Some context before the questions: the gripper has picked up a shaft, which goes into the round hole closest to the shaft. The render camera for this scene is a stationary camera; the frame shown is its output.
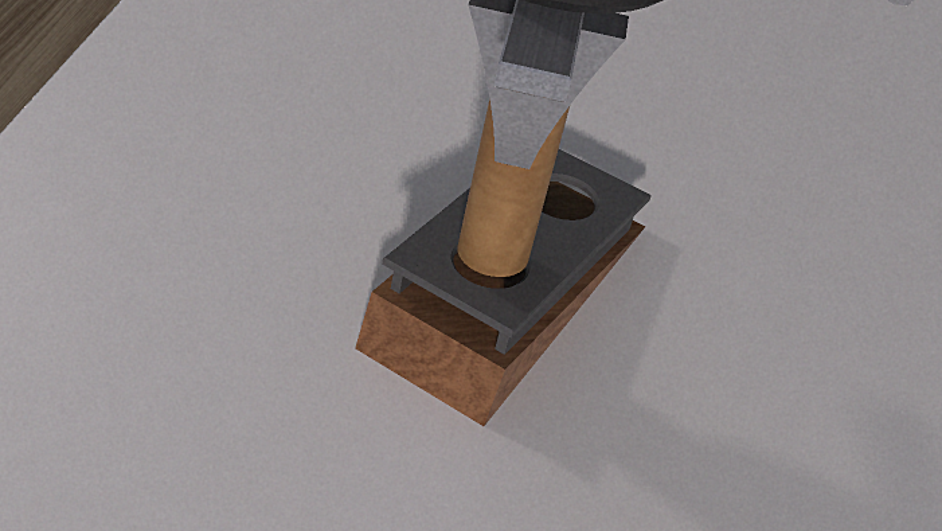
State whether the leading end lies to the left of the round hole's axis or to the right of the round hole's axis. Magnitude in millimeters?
0 mm

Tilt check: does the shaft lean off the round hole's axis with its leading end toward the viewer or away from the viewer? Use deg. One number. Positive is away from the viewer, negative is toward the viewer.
0
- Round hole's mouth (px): (490, 261)
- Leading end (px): (493, 252)
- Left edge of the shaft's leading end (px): (458, 244)
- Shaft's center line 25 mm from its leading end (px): (510, 179)
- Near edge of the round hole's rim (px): (484, 284)
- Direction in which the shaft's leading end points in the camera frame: [-0.12, 0.72, 0.68]
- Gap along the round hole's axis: 3 mm
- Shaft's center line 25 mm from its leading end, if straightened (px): (510, 178)
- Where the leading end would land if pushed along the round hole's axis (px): (490, 261)
